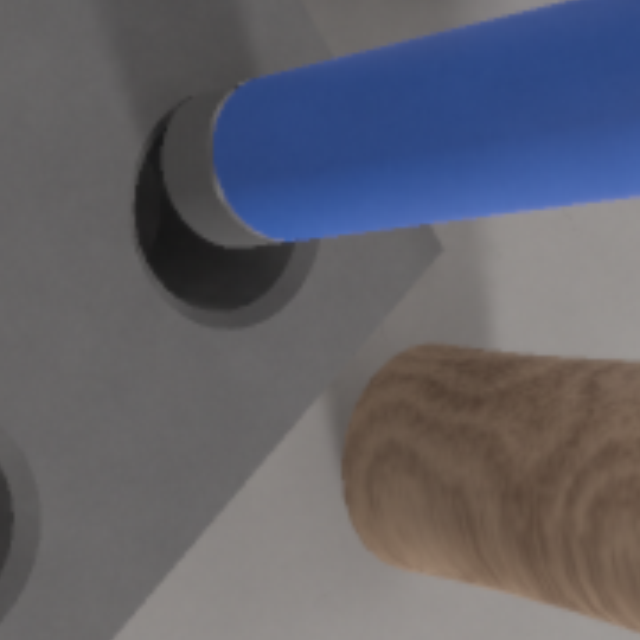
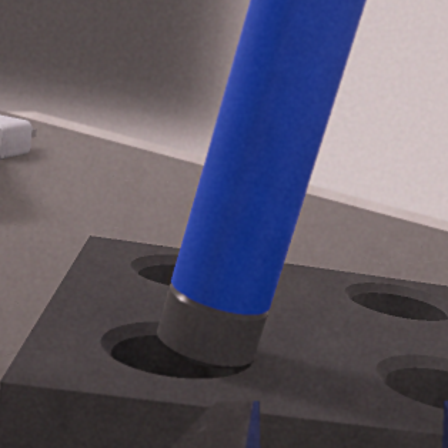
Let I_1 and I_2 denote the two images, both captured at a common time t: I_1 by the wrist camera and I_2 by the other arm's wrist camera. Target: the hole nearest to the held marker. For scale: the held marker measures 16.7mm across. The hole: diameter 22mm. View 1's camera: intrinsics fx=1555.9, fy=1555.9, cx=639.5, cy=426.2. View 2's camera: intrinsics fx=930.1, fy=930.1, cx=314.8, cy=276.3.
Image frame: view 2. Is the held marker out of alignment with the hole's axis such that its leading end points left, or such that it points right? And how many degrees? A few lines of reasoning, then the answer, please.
Leading end at (204, 348)
50 mm back along its center line: (292, 54)
If it were straight, that would be at (249, 44)
The difference has a component of 44.2 px right
At about 6.56 px/mm, that's 44.2 / 6.56 = 6.7 mm
Its rear end leans asin(6.7 / 50) = 8° that way, so its leading end points left
=> left, 8 degrees
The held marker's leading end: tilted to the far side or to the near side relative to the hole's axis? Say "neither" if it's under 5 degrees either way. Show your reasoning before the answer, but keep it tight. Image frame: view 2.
If it were straight, the held marker would be seen about 69° from end-on
It's seen about 69° from end-on
Its rear end leans 69 - 69 = 0°
=> neither
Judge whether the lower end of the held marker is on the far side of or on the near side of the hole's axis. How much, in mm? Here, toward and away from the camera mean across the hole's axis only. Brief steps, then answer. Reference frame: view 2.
View 2: leading end at (204, 348), hole at (178, 348)
View 1: leading end at (226, 169), hole at (231, 211)
Let g be the gap along the axis, d the offset away from view 2's camera, and s the offset to the right in view 2
s ≈ 4.4 mm
In view 2 it looks 0.5 mm out along the axis: 0.93 g + 0.35 d - 0.01 s = 0.5
In view 1 it looks -0.6 mm out along the axis: 0.62 g - 0.6 d - 0.51 s = -0.6
Solving: g = 1.2 mm, d = -1.5 mm
=> near side, 1.5 mm
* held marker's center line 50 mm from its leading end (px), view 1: (564, 106)
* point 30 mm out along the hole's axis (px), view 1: (431, 219)
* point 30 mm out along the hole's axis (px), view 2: (202, 173)
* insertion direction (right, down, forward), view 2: [-0.17, 0.95, 0.26]
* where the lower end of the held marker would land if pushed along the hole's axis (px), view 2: (203, 355)
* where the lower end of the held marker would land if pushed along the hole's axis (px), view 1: (219, 169)
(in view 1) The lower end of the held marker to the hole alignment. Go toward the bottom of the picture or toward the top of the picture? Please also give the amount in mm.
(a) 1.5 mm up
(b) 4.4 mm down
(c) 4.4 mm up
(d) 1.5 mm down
b
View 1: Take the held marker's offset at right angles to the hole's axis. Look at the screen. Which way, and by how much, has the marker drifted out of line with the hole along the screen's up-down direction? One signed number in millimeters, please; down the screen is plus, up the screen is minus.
-4.4 mm
